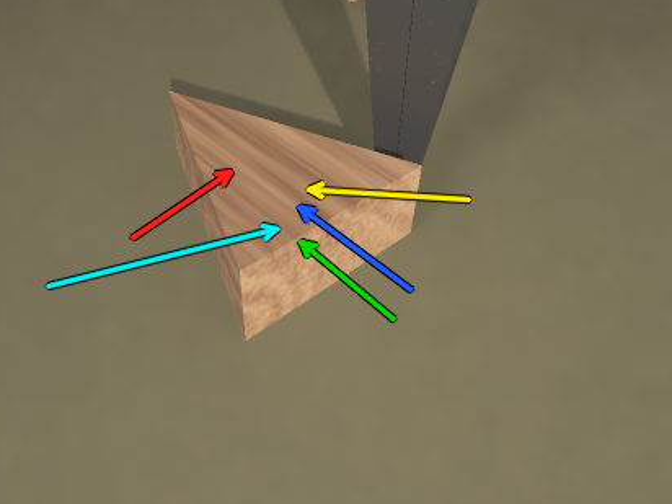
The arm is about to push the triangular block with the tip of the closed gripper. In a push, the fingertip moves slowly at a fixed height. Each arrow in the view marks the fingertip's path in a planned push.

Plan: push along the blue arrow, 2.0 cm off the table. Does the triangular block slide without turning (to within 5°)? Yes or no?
Yes
